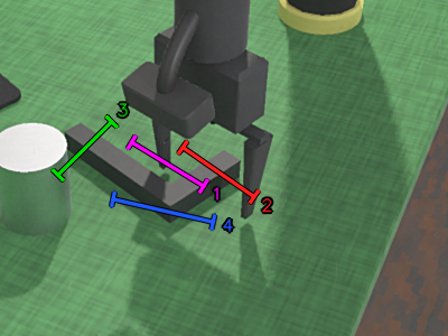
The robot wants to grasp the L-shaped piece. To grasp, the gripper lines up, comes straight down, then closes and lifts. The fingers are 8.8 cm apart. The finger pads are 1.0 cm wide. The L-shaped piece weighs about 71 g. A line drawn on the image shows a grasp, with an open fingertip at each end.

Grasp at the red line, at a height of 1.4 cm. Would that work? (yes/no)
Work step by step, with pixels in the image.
Open fingertips: (182, 147) and (254, 196)
Way in: clear.
The fingers overlap it by 0.6 cm from their tips.
Width at the pads: 1.9 cm
Once gripped, the pads press on it head-on.
Weight: about 71 g
Center of mass: (149, 173), 5.8 cm horizontally from the middle of where it's gripped
The pads can hold that.
Answer: yes
